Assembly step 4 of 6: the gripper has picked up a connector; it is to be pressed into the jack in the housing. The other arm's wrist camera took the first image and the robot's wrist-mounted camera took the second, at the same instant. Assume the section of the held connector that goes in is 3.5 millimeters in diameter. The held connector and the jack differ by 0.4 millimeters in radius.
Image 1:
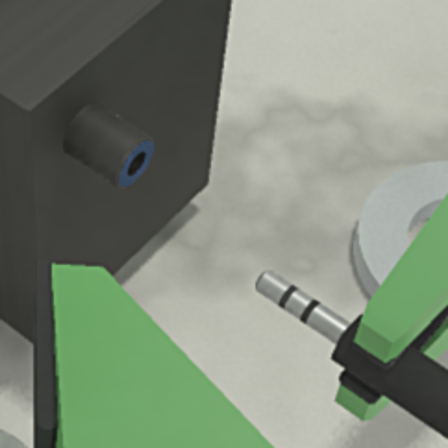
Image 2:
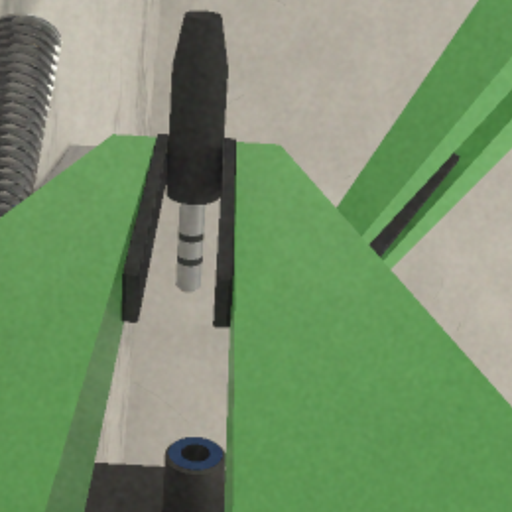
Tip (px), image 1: (260, 278)
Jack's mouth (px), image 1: (136, 163)
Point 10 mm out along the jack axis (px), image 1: (191, 199)
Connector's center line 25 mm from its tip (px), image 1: (420, 385)
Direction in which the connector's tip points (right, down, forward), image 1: [-0.74, -0.52, 0.43]
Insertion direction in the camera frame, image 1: [-0.74, -0.52, 0.43]
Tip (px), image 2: (188, 288)
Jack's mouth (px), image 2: (195, 453)
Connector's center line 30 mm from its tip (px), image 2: (199, 80)
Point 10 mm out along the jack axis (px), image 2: (199, 391)
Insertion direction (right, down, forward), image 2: [-0.07, 0.96, 0.28]
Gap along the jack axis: 24.4 mm
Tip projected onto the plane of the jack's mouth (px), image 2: (179, 440)
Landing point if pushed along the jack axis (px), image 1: (123, 186)

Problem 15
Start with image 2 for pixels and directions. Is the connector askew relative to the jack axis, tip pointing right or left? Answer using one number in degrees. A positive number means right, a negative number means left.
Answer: 0

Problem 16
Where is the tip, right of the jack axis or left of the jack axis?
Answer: Left

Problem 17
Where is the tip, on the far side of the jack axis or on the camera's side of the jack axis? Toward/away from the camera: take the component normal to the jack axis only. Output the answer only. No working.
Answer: Far side

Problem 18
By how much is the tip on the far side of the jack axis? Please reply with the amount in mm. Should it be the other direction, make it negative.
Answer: 2.9

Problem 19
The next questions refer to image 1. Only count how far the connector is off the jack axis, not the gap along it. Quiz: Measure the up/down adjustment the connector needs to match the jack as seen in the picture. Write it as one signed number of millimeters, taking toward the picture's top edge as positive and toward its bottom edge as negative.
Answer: +3.7 mm
